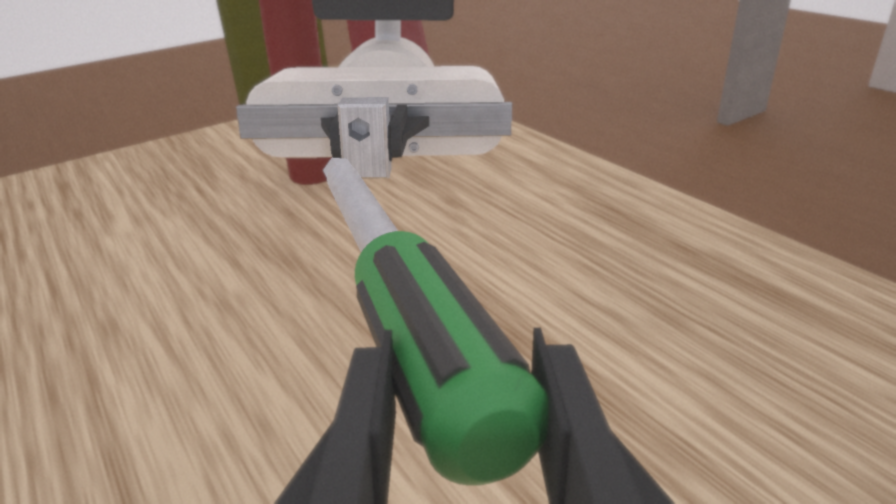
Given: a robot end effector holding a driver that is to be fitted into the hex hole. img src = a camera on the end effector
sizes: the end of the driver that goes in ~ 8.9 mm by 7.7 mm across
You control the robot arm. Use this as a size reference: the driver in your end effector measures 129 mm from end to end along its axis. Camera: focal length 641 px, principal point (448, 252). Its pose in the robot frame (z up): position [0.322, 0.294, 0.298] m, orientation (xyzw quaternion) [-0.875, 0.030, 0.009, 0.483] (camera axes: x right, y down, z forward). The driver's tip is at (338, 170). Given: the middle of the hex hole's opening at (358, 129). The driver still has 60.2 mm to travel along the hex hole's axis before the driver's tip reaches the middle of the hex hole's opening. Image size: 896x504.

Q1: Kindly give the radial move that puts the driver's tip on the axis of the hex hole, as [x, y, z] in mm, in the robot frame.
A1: [-0.8, -0.1, -1.0]
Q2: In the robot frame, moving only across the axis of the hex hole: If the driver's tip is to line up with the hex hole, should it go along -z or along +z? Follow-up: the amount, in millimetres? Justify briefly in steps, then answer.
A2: Move right ≈ -0.8 mm, along [1.00, -0.03, -0.05]
Move toward the bottom of the picture ≈ 1.1 mm, along [-0.05, -0.15, -0.99]
z: -0.8 × -0.05 + 1.1 × -0.99 = -1.0 mm
Answer: -z, 1.0 mm
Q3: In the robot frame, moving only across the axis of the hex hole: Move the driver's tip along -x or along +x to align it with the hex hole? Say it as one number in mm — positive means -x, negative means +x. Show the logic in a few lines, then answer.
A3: Move right ≈ -0.8 mm, along [1.00, -0.03, -0.05]
Move toward the bottom of the picture ≈ 1.1 mm, along [-0.05, -0.15, -0.99]
x: -0.8 × 1.0 + 1.1 × -0.05 = -0.9 mm
Answer: 0.9
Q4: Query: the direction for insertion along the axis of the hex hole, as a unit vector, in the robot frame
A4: [0.02, 0.99, -0.16]
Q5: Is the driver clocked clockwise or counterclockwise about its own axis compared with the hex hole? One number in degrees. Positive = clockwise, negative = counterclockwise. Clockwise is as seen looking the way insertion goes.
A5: -21
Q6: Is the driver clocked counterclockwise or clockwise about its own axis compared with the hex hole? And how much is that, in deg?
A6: counterclockwise, 21°
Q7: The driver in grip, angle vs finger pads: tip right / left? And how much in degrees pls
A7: left, 16°
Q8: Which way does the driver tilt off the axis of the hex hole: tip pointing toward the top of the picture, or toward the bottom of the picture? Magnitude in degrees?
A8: down, 1°
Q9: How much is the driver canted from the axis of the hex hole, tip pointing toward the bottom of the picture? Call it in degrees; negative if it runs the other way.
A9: 1
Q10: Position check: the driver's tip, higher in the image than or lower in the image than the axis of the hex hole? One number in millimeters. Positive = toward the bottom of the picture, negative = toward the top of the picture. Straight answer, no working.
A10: -1.1
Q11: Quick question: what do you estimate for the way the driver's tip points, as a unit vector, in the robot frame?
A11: [-0.26, 0.95, -0.16]
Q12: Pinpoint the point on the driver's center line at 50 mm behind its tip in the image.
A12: (370, 225)
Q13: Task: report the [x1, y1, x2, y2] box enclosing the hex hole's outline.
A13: [348, 118, 369, 141]
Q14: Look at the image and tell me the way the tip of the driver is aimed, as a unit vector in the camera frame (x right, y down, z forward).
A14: [-0.29, -0.36, 0.89]
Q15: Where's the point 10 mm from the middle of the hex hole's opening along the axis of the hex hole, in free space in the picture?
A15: (355, 135)
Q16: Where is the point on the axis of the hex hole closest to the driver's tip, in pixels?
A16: (335, 174)
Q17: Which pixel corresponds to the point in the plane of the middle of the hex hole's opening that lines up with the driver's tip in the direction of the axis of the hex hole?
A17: (360, 126)
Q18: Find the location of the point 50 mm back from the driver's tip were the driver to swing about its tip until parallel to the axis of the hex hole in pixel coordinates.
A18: (305, 233)
